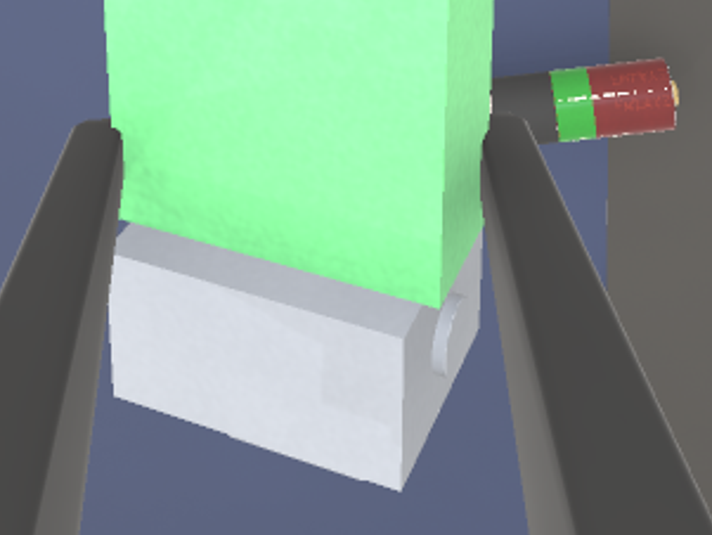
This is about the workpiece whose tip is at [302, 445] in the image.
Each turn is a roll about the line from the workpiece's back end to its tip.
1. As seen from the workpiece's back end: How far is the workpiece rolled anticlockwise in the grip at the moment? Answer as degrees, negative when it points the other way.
-24
